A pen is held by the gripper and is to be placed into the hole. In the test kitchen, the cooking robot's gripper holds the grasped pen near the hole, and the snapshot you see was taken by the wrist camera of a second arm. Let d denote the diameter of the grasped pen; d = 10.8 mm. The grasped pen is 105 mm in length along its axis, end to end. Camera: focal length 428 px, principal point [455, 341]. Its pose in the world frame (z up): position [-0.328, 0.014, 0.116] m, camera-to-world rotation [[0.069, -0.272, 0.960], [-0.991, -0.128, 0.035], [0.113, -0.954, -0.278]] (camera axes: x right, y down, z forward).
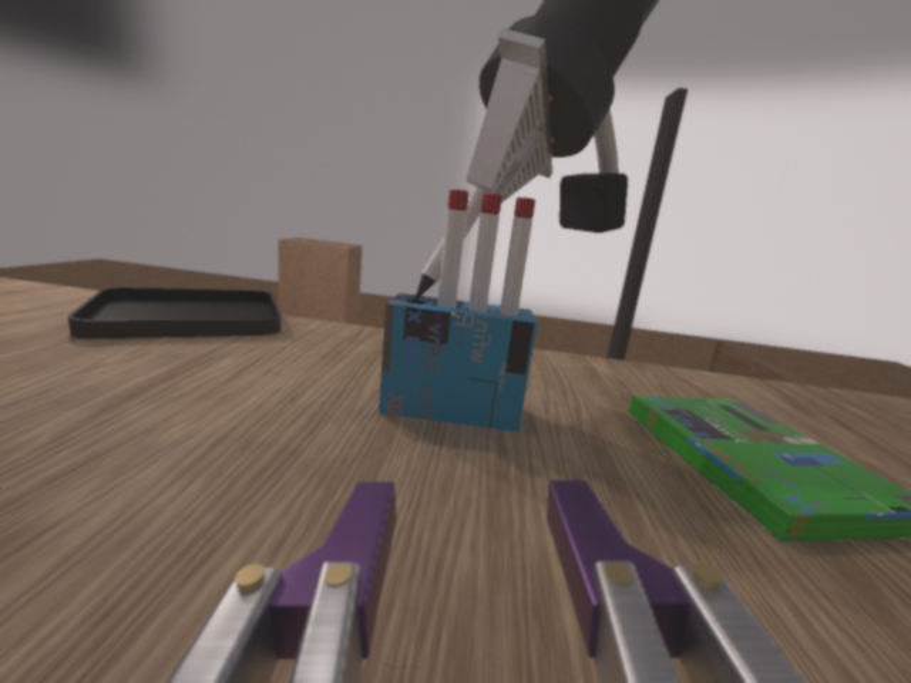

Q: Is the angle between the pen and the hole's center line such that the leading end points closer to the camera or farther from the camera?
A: Closer

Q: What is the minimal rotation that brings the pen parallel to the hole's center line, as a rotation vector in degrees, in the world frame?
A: [-25, -21, 0]

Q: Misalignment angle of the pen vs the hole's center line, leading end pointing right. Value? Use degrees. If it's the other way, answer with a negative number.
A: -27

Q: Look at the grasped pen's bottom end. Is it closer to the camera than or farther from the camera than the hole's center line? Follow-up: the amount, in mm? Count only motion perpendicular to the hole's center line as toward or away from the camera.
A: Unclear from this view: somewhere between 4.0 mm closer and 14.0 mm farther. I'd look again from closer, or from another side.

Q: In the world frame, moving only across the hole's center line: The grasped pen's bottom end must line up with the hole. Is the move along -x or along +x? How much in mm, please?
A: Can't tell exactly from this view: somewhere between 9.0 mm -x and 6.0 mm +x. I'd look again from closer, or from another side.

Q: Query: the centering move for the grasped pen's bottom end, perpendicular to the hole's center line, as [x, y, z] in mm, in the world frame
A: [0.5, -0.7, 0.0]

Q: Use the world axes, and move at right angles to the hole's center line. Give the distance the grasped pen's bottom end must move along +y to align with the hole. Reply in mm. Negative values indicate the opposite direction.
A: -0.7
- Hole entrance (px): [415, 301]
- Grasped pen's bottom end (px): [414, 301]
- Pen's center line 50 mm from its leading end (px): [459, 229]
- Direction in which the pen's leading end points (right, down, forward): [-0.52, 0.85, -0.08]

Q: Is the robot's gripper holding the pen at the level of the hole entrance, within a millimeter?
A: Yes
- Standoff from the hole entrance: 0.4 mm
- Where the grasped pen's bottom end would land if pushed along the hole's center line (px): [414, 301]
